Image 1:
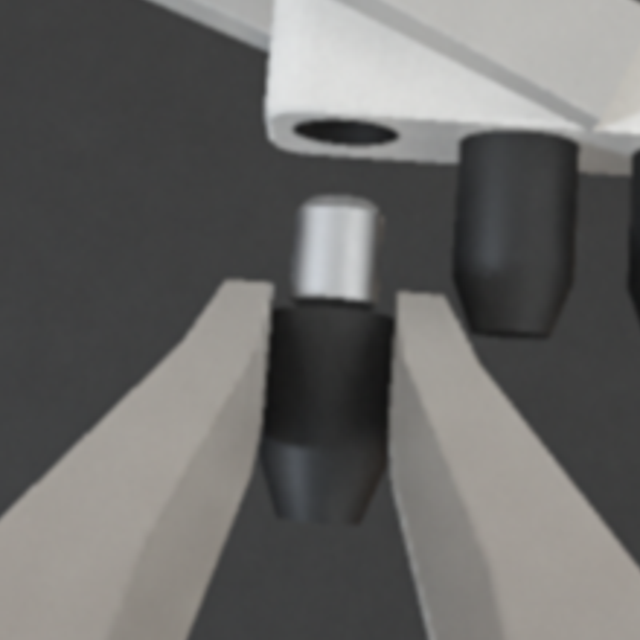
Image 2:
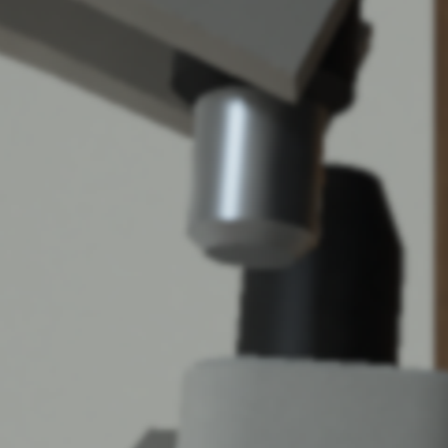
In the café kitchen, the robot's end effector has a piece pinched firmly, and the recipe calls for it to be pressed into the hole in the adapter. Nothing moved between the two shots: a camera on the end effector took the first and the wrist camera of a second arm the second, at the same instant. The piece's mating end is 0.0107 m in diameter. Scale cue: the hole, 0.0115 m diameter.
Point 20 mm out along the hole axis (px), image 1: [335, 286]
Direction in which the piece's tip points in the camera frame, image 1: [0.07, -0.98, 0.17]
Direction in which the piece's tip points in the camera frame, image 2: [-0.07, 0.98, -0.20]
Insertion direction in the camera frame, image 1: [0.07, -0.98, 0.17]
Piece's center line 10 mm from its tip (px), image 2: [259, 138]
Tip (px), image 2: [250, 256]
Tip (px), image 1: [340, 202]
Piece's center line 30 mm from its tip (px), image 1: [323, 448]
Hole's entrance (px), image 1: [345, 132]
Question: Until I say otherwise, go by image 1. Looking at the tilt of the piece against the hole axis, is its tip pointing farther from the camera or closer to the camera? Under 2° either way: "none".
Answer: none
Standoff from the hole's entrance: 10.2 mm
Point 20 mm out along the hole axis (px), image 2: [329, 146]
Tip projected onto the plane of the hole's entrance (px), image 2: [240, 381]
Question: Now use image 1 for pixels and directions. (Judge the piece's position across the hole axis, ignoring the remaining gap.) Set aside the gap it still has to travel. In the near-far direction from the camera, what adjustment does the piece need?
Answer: Move it farther from the camera.
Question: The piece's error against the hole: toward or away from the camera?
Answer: Toward
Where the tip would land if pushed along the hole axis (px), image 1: [346, 121]
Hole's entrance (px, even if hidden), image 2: [311, 385]
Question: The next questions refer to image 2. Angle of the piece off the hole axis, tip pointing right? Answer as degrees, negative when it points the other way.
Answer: 0
